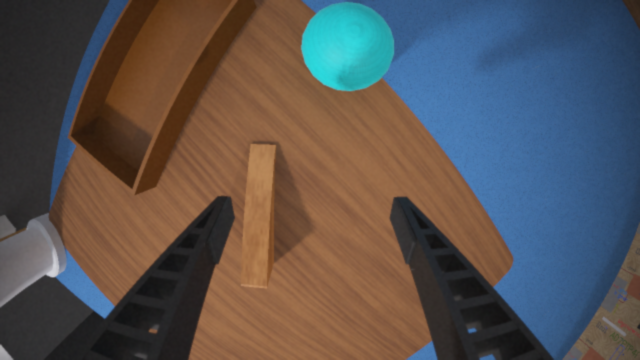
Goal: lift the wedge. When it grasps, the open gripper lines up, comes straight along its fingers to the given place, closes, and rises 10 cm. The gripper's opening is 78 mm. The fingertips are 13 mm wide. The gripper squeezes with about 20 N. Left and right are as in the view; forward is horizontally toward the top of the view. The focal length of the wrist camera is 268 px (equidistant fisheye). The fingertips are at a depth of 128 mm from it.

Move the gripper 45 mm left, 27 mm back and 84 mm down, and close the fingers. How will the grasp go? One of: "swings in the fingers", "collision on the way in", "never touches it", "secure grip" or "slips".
secure grip

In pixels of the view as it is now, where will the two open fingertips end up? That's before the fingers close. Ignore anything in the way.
[213, 209] and [304, 211]

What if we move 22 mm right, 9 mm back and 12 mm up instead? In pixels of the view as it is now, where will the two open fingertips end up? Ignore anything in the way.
[274, 234] and [438, 230]

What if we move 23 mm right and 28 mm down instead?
[285, 194] and [414, 194]

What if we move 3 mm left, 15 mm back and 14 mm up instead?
[221, 245] and [390, 246]

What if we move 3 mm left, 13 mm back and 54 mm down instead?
[252, 203] and [364, 204]
